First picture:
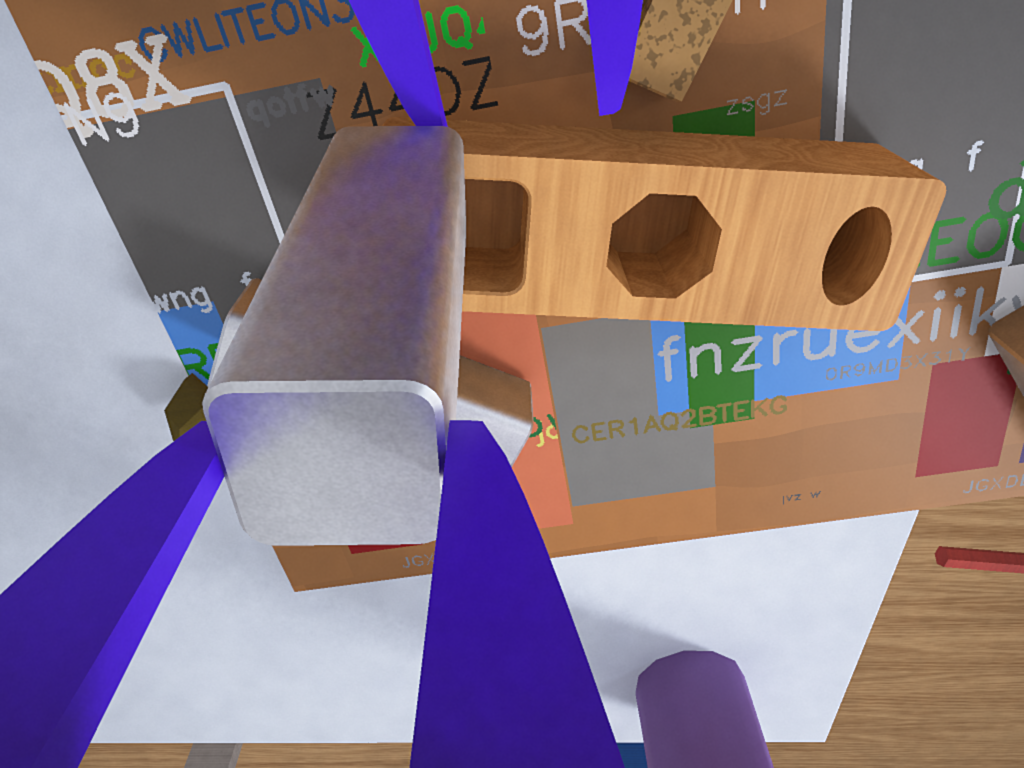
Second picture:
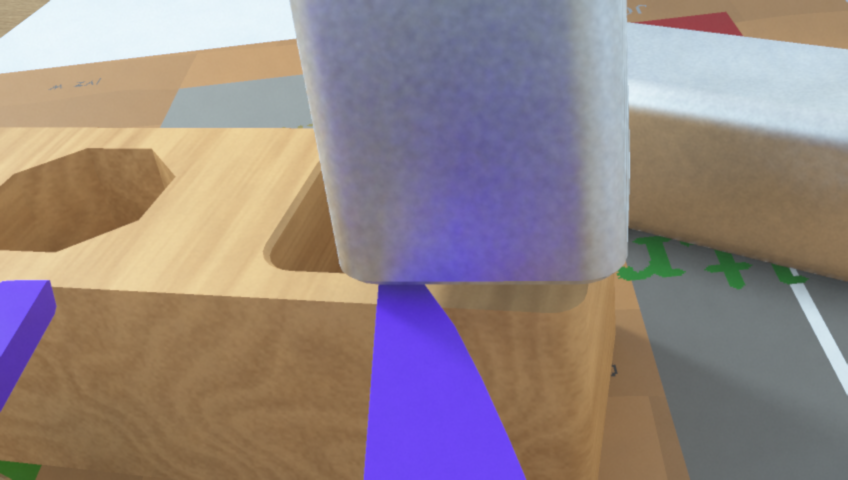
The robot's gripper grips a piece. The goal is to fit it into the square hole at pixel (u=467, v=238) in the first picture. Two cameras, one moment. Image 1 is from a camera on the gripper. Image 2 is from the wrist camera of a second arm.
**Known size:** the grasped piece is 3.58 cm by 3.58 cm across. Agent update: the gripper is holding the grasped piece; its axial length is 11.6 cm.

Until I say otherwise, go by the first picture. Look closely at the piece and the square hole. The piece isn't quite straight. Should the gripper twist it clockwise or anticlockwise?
clockwise
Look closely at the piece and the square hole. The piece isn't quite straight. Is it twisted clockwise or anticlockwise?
anticlockwise
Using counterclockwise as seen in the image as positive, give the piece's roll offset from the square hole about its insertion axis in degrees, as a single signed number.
3
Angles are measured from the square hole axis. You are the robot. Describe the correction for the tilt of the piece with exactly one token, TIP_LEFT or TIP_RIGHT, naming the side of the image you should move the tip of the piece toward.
TIP_RIGHT
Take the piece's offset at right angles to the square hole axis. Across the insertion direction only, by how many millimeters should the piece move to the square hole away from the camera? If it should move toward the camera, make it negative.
+13.0 mm
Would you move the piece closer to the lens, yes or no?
No
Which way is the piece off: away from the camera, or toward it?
toward
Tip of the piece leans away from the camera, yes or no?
No
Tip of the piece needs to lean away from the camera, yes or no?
Yes
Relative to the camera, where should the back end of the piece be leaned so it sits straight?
Toward the camera
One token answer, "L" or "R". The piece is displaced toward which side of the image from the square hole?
L
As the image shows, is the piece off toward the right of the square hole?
No
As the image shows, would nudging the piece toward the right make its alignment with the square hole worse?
No
